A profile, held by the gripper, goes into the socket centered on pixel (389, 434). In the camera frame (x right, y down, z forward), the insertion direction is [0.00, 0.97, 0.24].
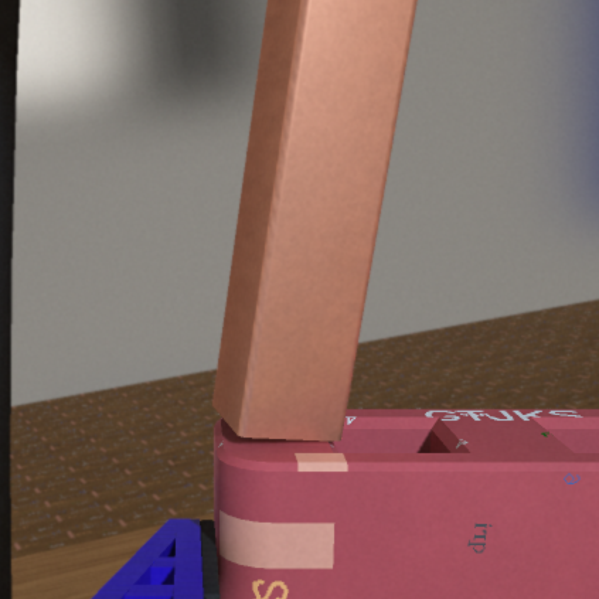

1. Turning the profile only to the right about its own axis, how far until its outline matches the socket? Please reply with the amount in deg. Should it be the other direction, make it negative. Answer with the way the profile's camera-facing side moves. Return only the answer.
-14

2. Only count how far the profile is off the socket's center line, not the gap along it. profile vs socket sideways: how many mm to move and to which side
16.0 mm, right

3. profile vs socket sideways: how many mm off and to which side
16.0 mm, left

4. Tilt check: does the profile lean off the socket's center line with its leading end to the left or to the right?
left

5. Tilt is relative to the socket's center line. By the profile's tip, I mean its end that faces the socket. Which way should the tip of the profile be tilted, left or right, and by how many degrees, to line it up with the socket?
Right, 7 degrees

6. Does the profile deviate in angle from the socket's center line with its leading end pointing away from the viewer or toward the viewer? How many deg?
1° away
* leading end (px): [274, 421]
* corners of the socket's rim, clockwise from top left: [327, 419], [431, 419], [457, 449], [342, 449]
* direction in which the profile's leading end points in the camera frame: [-0.12, 0.95, 0.27]
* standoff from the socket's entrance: 1.4 mm
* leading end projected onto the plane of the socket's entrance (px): [274, 431]
